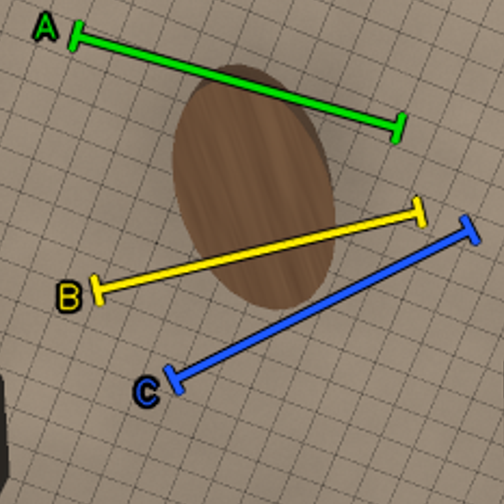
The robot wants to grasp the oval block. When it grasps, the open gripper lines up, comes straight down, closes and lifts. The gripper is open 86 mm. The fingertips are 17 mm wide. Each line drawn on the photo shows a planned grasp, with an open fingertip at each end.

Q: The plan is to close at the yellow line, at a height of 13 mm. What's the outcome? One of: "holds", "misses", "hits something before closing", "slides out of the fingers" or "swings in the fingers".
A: holds
